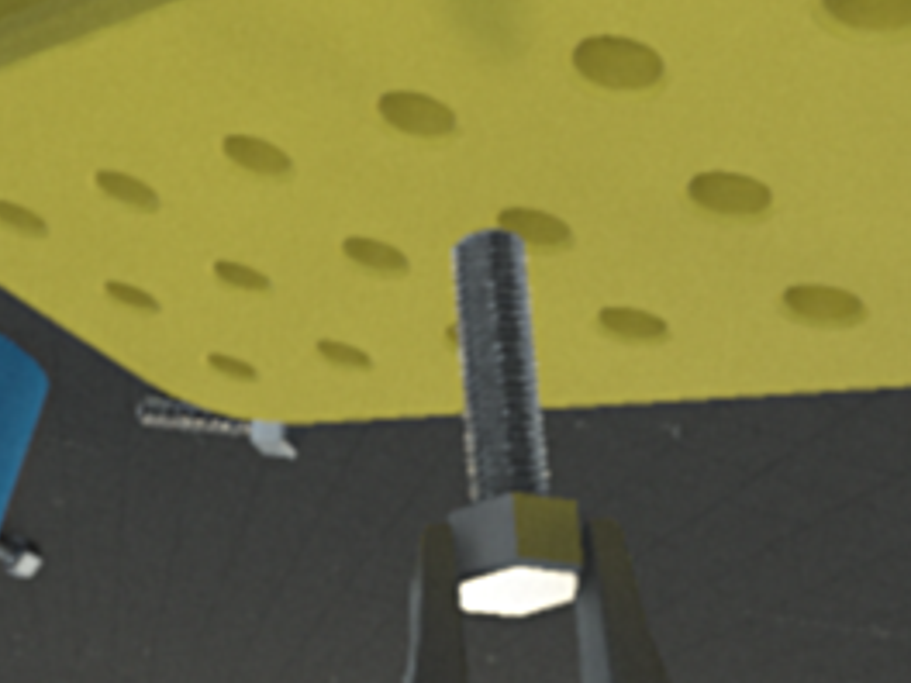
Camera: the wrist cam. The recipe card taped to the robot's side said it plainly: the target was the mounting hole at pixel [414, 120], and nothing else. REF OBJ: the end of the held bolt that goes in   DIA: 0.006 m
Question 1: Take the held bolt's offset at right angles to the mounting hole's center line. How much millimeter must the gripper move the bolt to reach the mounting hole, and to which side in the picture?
8.8 mm to the left
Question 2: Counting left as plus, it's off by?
-8.8 mm
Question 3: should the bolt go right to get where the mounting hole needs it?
no
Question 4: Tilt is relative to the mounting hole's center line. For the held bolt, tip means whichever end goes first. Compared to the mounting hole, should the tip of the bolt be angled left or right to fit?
Right.
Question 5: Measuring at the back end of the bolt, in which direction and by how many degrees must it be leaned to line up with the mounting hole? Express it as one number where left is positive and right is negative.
+19°
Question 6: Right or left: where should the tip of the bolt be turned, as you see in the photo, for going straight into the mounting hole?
right
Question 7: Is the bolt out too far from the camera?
Yes
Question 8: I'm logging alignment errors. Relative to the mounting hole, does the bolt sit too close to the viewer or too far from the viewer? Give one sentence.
It sits too far from the viewer.
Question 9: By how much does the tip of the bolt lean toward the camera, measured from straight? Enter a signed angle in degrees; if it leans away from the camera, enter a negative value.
-8°
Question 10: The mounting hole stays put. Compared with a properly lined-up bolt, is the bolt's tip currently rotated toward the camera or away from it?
The tip is rotated 8° away from the camera.
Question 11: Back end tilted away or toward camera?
toward
